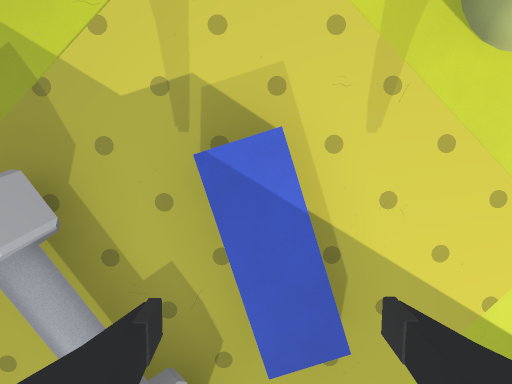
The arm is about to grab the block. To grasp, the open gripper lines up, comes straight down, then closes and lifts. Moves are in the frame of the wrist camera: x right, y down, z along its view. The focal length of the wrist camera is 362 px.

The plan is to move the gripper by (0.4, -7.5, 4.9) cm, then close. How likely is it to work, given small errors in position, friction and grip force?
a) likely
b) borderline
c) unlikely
a

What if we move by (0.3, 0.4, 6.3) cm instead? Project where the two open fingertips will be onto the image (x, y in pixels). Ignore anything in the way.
(196, 286) and (350, 285)

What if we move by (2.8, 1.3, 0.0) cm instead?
(231, 348) and (449, 346)
